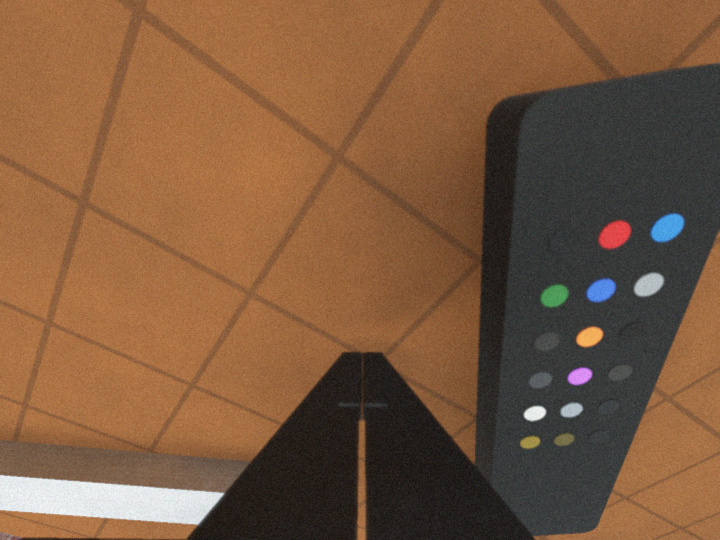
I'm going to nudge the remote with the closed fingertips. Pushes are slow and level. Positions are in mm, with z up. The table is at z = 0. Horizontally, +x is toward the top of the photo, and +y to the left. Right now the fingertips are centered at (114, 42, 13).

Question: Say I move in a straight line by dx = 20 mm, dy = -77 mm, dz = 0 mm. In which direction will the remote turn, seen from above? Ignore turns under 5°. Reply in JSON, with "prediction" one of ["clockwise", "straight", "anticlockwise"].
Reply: {"prediction": "clockwise"}

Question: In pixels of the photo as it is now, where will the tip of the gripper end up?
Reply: (616, 312)

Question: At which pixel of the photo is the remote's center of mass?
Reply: (556, 378)

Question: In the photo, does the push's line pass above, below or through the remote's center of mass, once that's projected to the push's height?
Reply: Above it

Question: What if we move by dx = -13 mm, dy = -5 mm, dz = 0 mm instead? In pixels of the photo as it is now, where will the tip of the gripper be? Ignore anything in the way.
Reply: (376, 387)

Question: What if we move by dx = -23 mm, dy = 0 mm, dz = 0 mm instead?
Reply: (362, 405)

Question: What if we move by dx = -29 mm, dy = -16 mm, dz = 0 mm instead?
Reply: (404, 417)

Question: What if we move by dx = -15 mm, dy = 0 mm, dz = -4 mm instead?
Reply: (362, 382)

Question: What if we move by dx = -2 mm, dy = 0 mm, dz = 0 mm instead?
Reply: (362, 363)
